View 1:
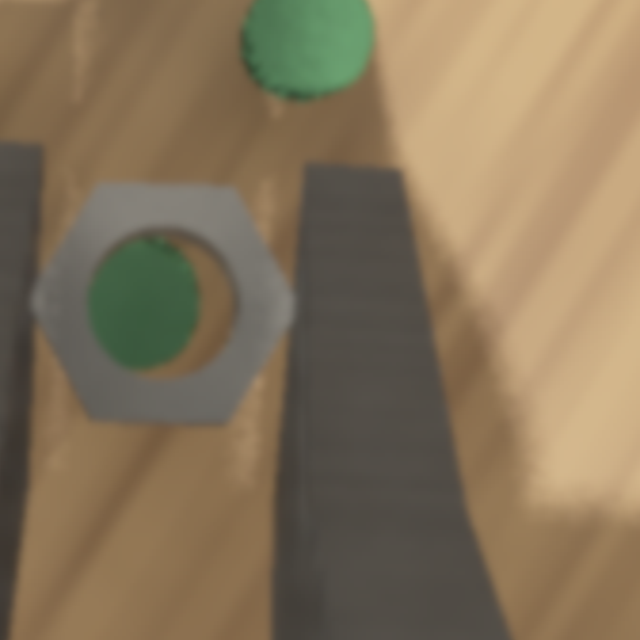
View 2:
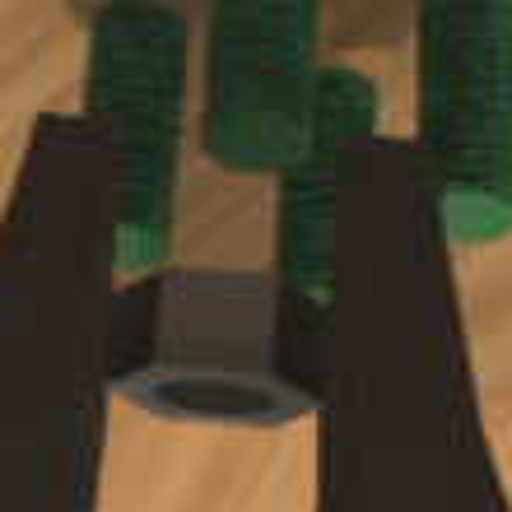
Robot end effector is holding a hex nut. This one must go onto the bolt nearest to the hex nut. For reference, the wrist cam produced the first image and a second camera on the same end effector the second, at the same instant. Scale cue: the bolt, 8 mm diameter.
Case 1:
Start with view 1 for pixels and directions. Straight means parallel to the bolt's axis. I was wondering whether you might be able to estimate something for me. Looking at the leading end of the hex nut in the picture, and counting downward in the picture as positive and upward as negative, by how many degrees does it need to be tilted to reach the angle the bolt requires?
-7°

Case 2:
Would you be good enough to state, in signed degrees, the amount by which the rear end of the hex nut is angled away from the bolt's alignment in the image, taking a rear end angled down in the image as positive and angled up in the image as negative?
-7°

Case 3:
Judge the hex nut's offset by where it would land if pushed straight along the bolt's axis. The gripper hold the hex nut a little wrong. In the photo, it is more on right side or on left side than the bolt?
Right side
